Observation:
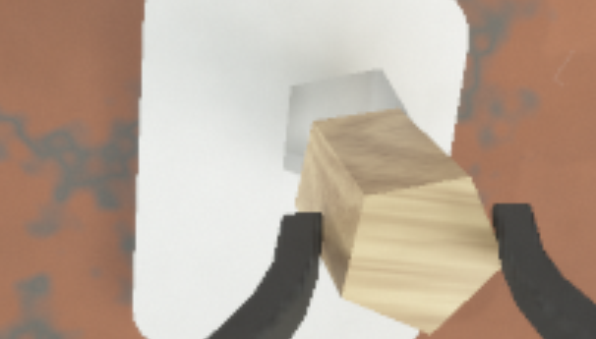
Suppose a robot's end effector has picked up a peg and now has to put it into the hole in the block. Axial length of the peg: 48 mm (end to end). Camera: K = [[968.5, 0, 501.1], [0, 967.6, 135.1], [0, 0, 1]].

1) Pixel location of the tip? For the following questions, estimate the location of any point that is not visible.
(361, 170)

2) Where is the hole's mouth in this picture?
(349, 133)

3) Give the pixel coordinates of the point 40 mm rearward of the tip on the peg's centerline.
(411, 237)

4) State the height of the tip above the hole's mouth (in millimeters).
15 mm

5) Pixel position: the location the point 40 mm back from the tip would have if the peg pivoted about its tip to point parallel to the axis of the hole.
(372, 258)

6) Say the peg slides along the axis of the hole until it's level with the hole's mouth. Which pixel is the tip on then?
(358, 145)

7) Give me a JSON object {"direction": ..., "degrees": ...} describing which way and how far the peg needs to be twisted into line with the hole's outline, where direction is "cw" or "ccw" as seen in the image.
{"direction": "ccw", "degrees": 7}

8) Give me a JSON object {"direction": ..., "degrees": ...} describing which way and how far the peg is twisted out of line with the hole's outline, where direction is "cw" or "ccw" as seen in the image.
{"direction": "cw", "degrees": 7}

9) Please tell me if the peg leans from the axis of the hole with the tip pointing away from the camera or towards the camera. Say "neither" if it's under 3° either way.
away

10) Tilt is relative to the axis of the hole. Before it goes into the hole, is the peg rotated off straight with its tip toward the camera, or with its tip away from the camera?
It's rotated with its tip away from the camera.

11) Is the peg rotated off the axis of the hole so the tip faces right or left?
left

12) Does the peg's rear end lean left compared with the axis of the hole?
no

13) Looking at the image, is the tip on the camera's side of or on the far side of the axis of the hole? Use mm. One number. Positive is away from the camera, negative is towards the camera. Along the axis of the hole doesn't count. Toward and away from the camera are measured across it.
3

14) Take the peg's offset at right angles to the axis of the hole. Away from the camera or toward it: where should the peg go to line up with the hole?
Toward it

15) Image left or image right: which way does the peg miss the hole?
Image right

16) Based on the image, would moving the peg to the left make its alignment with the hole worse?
No
